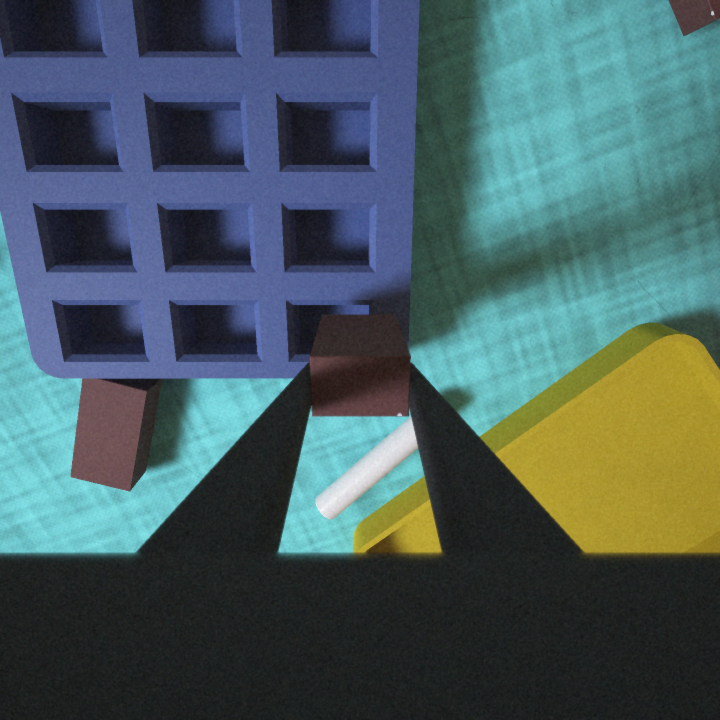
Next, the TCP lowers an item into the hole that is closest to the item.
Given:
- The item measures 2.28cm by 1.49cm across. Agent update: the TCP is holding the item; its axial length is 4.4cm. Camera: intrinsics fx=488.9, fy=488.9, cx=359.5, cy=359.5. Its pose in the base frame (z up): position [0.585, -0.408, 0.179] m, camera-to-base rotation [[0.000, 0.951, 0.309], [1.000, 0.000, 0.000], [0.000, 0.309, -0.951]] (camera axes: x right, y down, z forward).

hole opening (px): [331, 331]
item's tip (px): [358, 337]
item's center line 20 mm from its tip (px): [359, 356]
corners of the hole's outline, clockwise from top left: [292, 306], [369, 306], [369, 356], [294, 356]
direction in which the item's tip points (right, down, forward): [-0.01, -0.31, 0.95]
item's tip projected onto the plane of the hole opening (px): [358, 331]
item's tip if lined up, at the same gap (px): [329, 337]

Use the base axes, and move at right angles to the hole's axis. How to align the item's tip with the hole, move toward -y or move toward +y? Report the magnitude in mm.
9.1 mm -y

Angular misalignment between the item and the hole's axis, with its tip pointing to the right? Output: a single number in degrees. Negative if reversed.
-0.6

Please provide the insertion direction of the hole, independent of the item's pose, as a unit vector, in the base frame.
[0.00, 0.00, -1.00]

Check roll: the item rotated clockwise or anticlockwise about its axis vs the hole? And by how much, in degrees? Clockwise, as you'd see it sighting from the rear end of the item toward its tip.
0.0°

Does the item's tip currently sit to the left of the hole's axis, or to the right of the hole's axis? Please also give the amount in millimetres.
9.1 mm right

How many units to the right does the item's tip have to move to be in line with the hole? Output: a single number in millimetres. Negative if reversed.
-9.1

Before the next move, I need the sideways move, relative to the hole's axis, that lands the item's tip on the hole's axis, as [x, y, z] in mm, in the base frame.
[0.2, -9.1, 0.0]

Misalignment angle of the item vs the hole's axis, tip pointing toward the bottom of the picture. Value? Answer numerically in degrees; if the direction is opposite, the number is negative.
0.1
